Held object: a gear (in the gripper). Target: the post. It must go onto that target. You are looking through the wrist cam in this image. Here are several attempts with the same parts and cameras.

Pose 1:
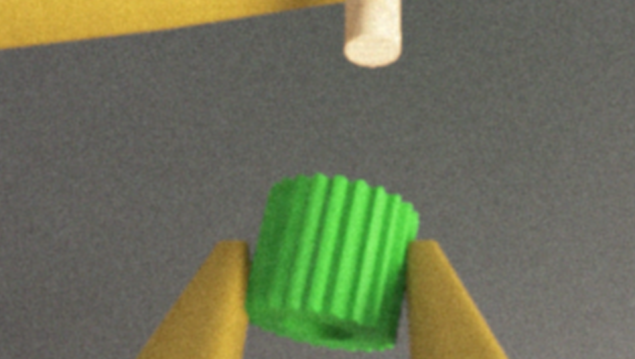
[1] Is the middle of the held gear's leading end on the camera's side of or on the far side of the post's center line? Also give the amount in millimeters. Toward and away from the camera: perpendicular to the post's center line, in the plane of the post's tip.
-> Camera's side, 1 mm
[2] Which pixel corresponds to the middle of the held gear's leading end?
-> [343, 207]
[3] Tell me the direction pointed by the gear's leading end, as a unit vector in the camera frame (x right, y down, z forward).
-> [0.18, -0.93, 0.32]

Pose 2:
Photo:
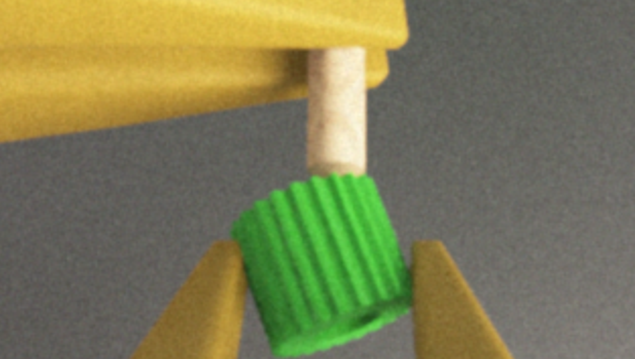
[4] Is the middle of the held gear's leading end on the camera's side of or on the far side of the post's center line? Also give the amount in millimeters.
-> Camera's side, 1 mm
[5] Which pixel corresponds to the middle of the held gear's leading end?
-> [302, 209]
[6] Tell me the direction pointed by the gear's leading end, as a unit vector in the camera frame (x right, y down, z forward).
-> [-0.36, -0.90, 0.25]

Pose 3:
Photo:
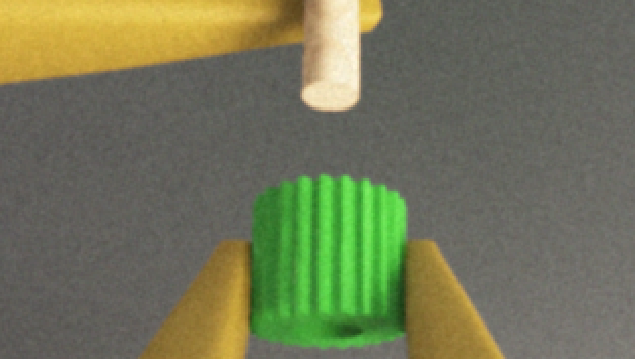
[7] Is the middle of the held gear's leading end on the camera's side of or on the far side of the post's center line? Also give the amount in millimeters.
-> 0 mm
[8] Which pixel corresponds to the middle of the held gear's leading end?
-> [329, 206]
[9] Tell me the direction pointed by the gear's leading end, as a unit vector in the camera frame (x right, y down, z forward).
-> [-0.01, -0.95, 0.31]

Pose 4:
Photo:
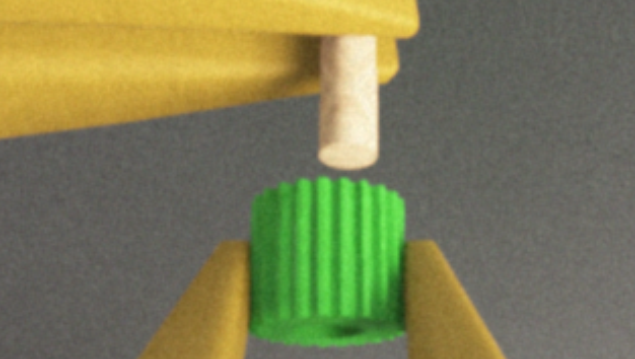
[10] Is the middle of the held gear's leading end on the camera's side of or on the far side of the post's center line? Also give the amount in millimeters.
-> 0 mm
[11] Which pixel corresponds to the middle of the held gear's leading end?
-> [327, 206]
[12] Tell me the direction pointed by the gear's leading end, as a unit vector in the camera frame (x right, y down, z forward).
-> [-0.02, -0.96, 0.29]

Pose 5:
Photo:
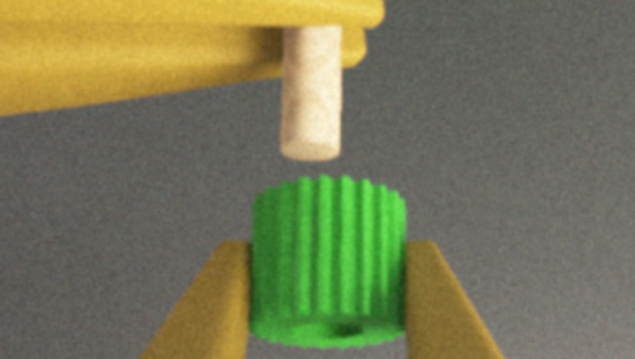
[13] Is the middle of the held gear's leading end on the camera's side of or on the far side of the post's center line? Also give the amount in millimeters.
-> 0 mm
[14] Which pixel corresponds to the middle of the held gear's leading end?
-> [329, 206]
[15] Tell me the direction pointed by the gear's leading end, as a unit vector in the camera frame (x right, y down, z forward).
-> [-0.01, -0.95, 0.31]

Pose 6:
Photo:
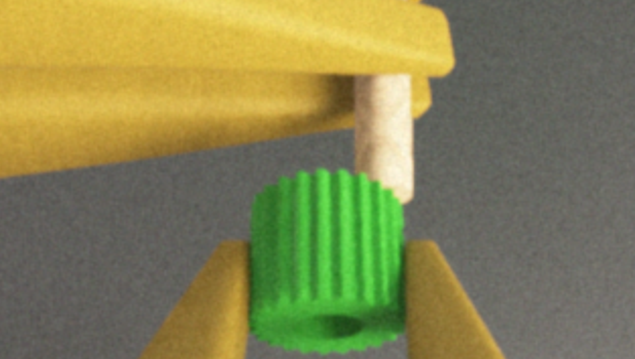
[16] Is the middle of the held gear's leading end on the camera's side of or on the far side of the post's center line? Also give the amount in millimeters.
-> Camera's side, 1 mm
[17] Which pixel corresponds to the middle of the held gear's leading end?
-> [327, 209]
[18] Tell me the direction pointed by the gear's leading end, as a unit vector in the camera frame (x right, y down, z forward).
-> [-0.04, -0.90, 0.43]

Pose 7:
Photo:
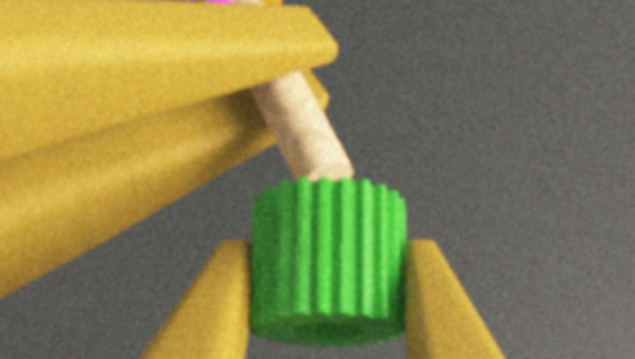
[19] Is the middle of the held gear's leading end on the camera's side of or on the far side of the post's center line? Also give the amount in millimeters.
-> Camera's side, 4 mm
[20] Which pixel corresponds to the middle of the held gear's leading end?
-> [329, 206]
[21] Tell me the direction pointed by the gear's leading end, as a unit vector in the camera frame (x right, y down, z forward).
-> [-0.01, -0.95, 0.31]

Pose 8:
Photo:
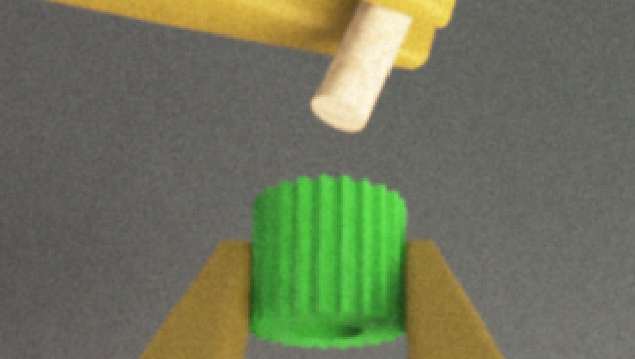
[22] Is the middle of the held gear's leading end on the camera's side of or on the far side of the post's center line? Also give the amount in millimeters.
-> Camera's side, 2 mm
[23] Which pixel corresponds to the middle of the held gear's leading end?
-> [329, 206]
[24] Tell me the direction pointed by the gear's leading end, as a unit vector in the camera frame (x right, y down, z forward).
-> [-0.01, -0.95, 0.31]
